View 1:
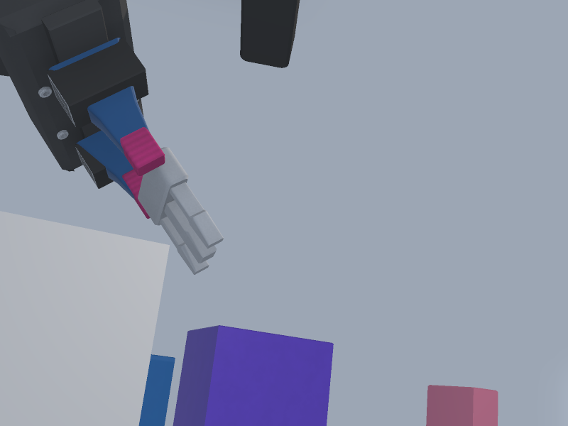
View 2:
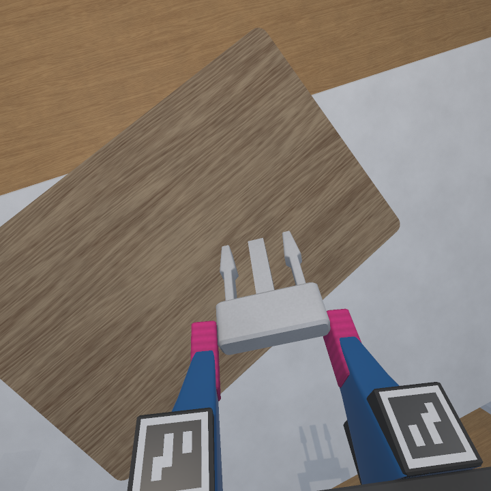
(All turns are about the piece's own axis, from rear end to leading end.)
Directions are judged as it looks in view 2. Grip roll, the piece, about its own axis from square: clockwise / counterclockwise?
counterclockwise

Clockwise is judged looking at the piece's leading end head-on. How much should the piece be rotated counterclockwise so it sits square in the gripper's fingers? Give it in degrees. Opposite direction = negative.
13
